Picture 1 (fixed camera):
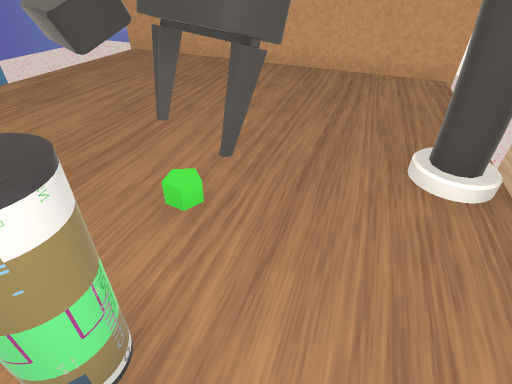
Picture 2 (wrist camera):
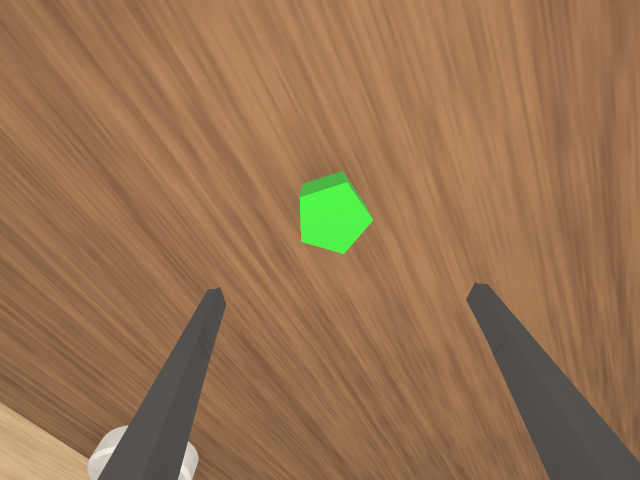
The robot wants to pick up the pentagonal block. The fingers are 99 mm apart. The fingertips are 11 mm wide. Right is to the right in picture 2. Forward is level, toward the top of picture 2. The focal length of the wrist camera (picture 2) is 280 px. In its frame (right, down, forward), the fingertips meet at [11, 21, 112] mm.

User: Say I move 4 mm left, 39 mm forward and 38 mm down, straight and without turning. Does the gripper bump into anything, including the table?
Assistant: No

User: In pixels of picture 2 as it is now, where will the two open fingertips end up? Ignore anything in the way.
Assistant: [226, 176] and [440, 172]

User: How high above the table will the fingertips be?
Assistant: 26 mm

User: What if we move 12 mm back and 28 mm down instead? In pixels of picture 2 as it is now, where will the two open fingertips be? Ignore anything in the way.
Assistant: [243, 282] and [437, 278]

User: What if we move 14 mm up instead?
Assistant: [211, 319] and [489, 314]

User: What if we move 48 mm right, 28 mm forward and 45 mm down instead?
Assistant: [338, 196] and [533, 192]

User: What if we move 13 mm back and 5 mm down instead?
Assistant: [231, 312] and [457, 308]

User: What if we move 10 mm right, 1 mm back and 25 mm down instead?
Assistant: [260, 265] and [464, 261]

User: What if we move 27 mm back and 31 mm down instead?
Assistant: [248, 301] and [430, 298]

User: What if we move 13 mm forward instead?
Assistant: [218, 268] and [477, 263]

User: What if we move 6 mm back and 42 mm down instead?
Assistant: [248, 258] and [429, 255]
